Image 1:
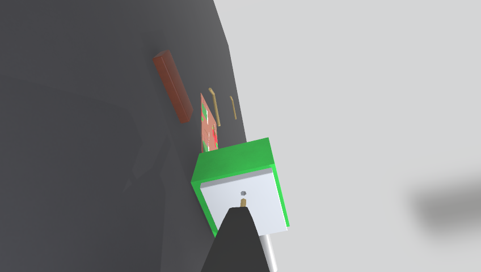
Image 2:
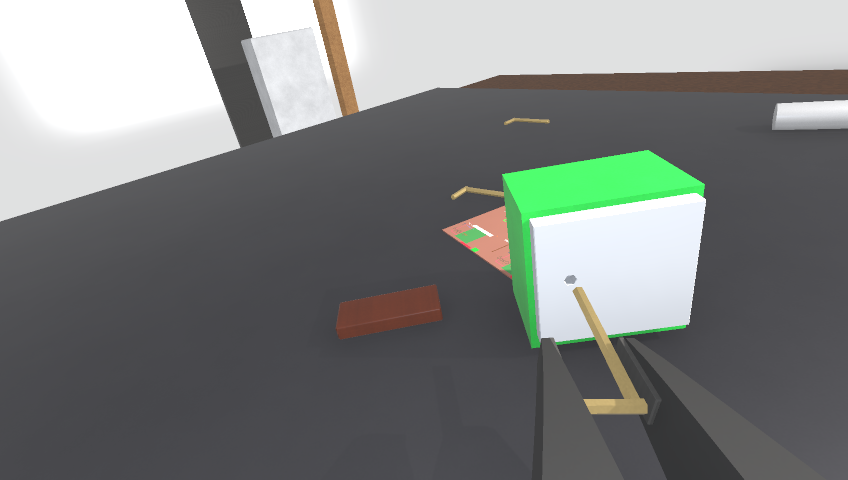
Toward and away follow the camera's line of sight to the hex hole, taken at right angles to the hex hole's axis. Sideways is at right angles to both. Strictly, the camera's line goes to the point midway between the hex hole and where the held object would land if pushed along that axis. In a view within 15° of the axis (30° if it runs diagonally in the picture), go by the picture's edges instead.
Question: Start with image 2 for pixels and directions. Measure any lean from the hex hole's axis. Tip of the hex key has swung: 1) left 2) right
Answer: 2

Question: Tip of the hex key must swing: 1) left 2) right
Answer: 1

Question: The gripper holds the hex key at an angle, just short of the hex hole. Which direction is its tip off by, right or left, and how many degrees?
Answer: Right, 1.7 degrees

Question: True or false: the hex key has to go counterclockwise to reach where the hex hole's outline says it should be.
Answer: True.

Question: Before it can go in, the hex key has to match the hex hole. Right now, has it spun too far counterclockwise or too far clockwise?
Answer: clockwise

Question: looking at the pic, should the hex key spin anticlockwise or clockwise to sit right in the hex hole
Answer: anticlockwise

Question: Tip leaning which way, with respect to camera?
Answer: Toward the camera.

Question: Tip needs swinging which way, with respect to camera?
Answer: Away from the camera.

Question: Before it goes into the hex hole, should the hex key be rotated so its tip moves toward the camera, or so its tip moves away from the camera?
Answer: It should be rotated so its tip moves away from the camera.
